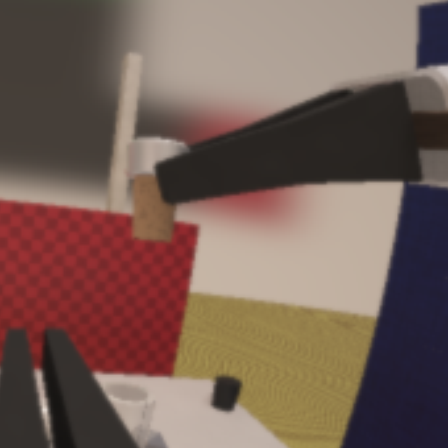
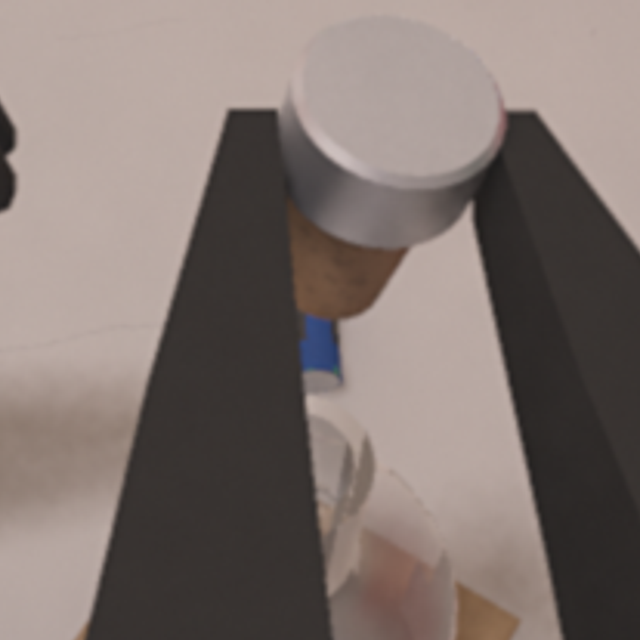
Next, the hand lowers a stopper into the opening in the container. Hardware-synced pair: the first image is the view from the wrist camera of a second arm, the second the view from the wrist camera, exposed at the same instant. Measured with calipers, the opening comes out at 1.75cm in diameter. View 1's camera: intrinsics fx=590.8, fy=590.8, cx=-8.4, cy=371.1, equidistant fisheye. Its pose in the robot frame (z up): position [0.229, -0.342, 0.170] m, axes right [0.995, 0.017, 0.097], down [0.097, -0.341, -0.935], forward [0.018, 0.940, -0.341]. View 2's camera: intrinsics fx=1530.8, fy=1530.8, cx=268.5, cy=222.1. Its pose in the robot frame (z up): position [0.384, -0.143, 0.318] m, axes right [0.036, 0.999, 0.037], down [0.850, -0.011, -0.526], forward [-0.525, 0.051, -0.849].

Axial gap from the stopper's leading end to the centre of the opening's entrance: 62 mm
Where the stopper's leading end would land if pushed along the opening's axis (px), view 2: (301, 462)
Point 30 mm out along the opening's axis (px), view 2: (312, 381)
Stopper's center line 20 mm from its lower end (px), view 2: (365, 181)
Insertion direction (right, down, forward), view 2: [-0.04, 0.53, 0.85]
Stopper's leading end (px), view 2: (328, 271)
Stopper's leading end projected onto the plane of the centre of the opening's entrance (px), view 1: (126, 392)
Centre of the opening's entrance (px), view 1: (126, 392)
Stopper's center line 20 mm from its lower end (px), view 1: (156, 187)
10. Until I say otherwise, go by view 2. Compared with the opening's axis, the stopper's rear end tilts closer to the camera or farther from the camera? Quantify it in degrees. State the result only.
3° farther
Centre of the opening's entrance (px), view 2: (300, 462)
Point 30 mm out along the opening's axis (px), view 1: (139, 320)
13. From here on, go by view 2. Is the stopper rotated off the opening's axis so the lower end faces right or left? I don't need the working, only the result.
Left
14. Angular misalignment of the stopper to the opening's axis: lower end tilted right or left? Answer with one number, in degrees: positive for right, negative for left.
-8
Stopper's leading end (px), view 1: (152, 239)
